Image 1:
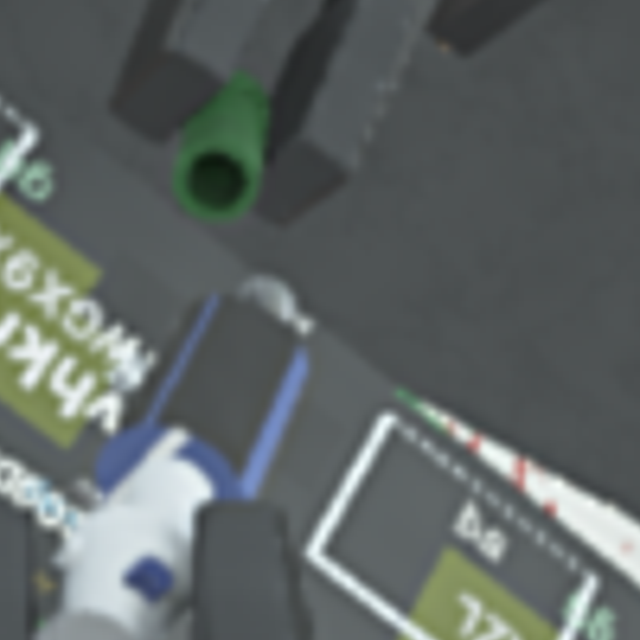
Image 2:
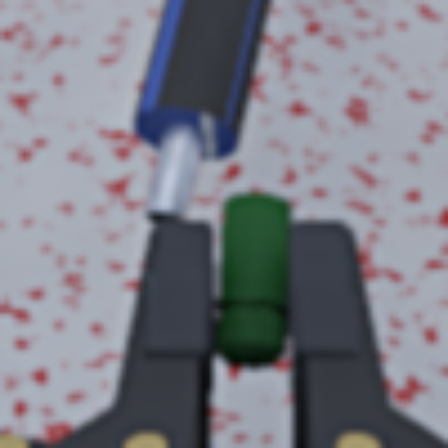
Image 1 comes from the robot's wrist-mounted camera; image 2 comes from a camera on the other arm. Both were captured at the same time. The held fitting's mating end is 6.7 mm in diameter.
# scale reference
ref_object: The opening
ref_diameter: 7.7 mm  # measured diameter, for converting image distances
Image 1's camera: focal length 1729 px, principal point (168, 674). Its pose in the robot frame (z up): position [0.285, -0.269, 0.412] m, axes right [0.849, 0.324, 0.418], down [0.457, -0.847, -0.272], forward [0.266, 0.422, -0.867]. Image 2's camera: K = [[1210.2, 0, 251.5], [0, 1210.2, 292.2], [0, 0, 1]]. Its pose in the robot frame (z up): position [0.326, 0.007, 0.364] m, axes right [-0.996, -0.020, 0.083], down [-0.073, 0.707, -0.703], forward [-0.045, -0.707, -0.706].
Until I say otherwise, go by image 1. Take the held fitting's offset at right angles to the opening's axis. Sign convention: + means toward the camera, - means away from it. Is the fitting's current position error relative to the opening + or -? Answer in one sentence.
The error is -.

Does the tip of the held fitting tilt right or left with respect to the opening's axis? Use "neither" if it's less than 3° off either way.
Right

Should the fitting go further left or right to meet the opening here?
left

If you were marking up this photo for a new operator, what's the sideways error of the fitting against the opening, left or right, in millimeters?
Right, 9 mm
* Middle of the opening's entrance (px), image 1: (215, 182)
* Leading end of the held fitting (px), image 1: (266, 298)
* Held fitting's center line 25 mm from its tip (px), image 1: (218, 397)
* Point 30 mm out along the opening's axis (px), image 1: (192, 300)
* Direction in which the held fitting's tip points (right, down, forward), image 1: [0.27, -0.62, 0.74]
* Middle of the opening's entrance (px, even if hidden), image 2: (257, 205)
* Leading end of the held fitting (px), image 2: (164, 219)
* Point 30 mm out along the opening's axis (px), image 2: (266, 27)
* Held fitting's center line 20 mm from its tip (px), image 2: (191, 110)
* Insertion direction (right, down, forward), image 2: [-0.05, 0.94, -0.33]
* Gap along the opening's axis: 1 mm
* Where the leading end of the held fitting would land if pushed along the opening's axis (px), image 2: (164, 223)
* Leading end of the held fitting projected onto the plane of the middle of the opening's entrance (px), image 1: (267, 296)

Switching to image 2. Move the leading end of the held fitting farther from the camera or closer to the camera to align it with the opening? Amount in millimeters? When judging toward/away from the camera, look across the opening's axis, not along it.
9 mm closer

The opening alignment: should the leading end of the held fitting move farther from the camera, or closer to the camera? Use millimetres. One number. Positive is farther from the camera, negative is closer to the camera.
-9

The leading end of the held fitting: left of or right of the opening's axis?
Left

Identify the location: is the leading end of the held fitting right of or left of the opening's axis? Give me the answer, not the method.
Left
